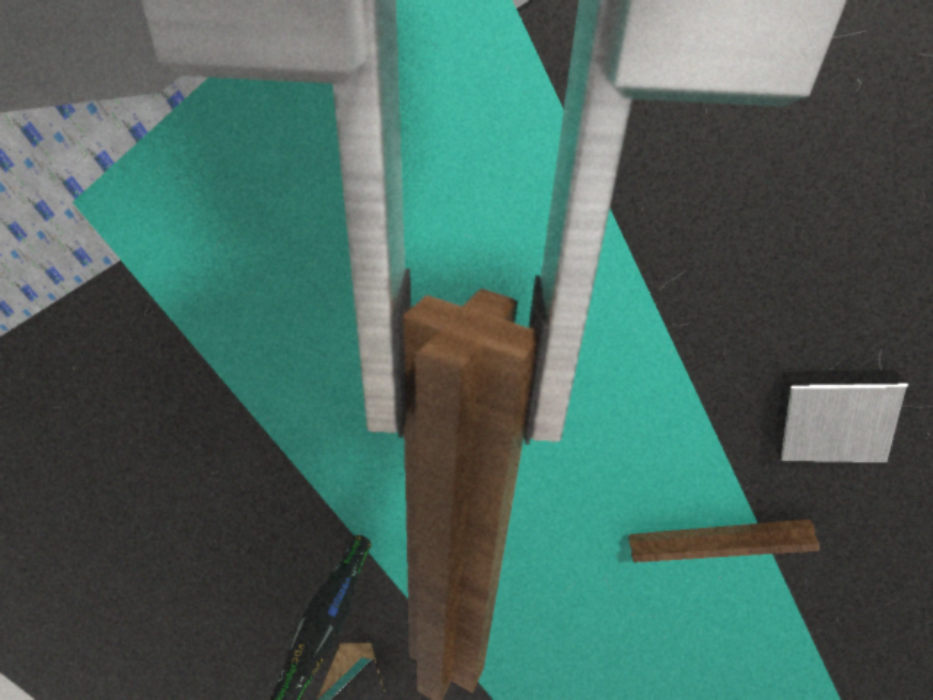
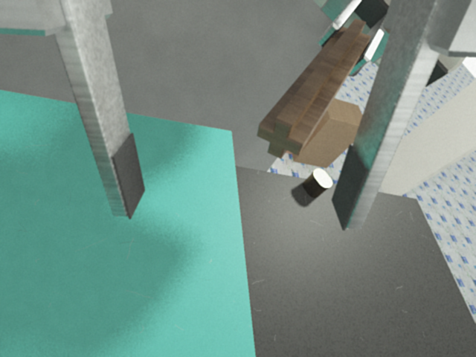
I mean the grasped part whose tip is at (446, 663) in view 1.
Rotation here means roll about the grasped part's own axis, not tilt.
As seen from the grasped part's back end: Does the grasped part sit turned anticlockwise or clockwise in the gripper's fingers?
Clockwise

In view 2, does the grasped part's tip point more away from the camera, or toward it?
Toward

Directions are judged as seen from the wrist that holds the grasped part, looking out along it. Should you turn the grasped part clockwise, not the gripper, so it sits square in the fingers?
No

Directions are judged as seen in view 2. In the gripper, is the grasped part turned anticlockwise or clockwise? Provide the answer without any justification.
Anticlockwise
